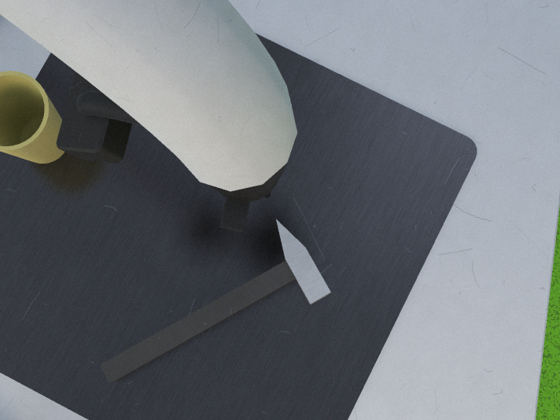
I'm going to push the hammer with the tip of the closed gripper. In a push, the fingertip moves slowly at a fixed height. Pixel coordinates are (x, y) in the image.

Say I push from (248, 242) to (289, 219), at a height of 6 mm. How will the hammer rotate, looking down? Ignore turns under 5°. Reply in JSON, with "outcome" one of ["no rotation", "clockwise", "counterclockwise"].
{"outcome": "clockwise"}
